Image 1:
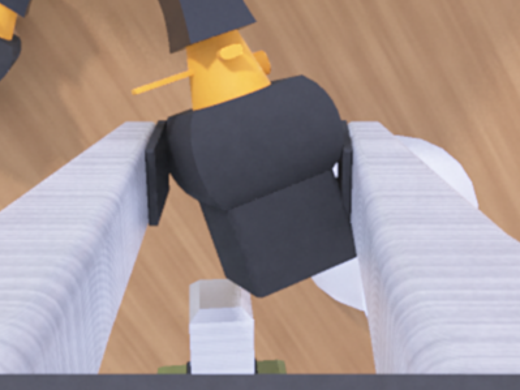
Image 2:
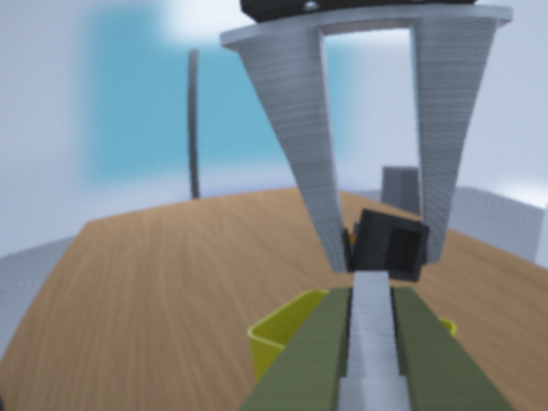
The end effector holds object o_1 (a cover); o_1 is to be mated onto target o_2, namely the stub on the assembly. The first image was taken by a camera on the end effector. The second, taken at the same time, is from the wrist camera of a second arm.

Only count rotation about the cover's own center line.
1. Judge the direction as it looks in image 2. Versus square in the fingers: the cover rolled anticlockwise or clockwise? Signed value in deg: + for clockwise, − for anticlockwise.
+19
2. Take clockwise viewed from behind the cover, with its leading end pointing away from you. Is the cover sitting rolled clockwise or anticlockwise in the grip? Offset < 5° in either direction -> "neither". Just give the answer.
anticlockwise
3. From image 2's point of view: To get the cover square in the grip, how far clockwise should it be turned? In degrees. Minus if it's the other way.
-19
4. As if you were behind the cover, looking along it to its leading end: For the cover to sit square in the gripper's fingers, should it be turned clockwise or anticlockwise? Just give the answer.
clockwise
